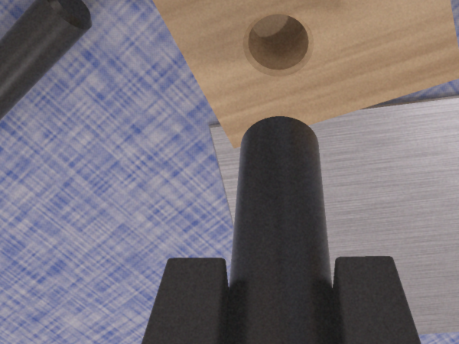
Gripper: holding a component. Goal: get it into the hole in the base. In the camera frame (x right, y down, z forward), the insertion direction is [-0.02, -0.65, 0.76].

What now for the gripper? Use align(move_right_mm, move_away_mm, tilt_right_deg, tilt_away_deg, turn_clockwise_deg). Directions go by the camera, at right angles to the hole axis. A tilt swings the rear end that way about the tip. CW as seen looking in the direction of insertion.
align(0.0, 0.0, 0, 0, 0)

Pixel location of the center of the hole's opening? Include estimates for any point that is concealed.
(278, 45)

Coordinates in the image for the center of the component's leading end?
(279, 143)

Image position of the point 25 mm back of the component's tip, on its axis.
(280, 219)

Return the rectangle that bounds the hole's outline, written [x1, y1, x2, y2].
[248, 16, 308, 72]

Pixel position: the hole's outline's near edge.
(278, 16)

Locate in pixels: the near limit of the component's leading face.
(279, 118)

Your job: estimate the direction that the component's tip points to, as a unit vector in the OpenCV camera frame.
[-0.01, -0.66, 0.75]

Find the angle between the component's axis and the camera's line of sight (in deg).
37

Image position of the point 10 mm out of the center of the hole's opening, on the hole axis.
(278, 61)

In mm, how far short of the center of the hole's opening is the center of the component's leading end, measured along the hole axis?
49.5 mm

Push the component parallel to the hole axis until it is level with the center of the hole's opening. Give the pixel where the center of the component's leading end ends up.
(278, 45)

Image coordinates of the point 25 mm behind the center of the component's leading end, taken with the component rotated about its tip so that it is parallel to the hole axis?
(280, 218)

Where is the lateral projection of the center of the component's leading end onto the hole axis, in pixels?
(279, 143)
